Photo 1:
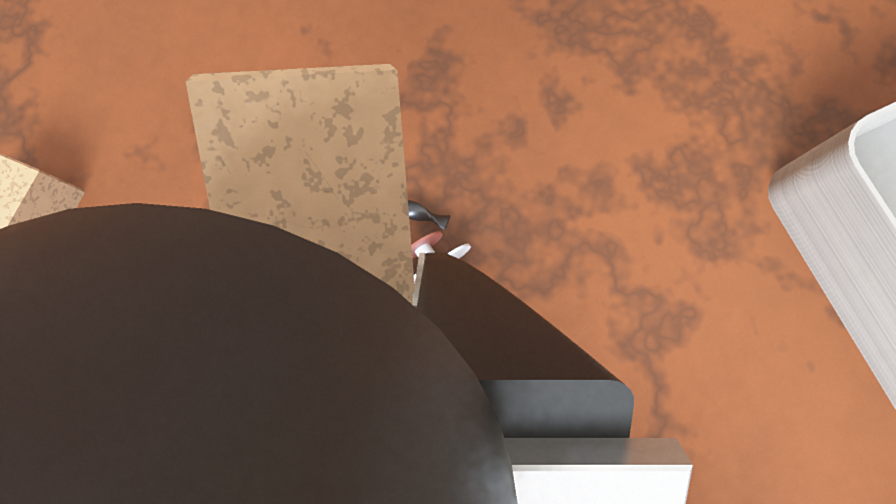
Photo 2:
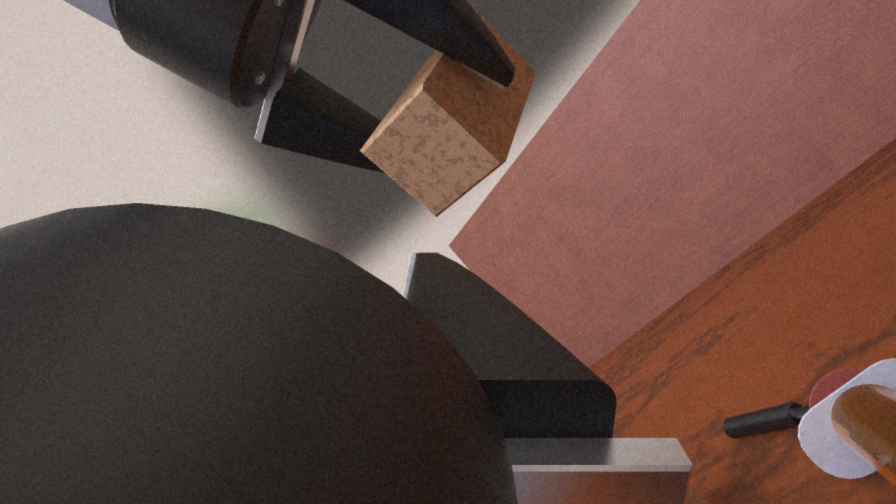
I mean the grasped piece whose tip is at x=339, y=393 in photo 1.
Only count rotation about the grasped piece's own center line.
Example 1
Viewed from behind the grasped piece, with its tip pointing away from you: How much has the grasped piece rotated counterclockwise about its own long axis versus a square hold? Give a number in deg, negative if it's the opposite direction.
14
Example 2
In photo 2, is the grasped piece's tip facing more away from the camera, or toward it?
toward
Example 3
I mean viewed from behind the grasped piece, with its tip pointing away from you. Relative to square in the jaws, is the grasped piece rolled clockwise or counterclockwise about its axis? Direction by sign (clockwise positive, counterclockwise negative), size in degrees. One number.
-14
